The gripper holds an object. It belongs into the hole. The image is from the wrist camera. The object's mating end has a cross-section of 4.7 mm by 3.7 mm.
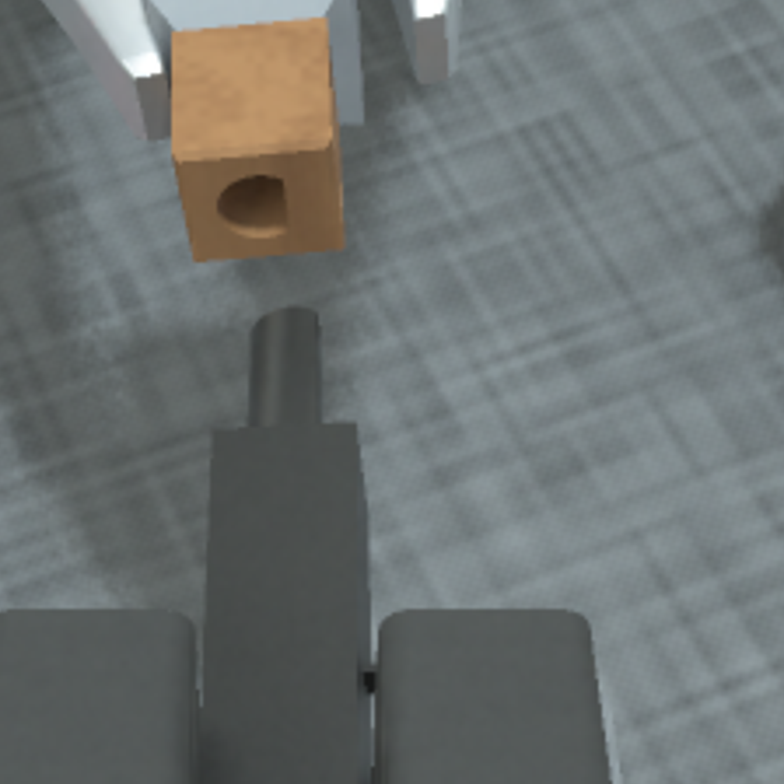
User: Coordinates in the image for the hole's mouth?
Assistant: (260, 207)
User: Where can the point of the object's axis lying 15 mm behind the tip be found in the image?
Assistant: (291, 574)
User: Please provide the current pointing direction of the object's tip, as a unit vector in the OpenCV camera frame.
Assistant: [0.01, -0.85, 0.53]
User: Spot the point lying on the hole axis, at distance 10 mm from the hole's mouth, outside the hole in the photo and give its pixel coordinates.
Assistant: (263, 341)
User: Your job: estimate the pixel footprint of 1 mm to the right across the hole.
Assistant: 17.5
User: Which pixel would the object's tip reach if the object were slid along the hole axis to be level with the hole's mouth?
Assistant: (289, 149)
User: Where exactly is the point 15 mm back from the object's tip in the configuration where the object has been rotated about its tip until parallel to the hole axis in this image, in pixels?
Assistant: (302, 574)
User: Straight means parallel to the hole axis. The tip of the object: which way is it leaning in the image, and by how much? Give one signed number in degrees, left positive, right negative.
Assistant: -2.0°
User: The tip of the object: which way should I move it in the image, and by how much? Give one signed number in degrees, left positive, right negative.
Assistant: 2.0°
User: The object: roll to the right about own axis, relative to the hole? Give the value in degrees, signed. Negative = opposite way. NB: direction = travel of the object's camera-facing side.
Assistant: -0.2
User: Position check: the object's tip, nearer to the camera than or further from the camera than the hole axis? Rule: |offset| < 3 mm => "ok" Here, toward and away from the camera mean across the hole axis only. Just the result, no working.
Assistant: nearer
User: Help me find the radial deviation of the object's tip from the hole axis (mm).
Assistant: 4.8
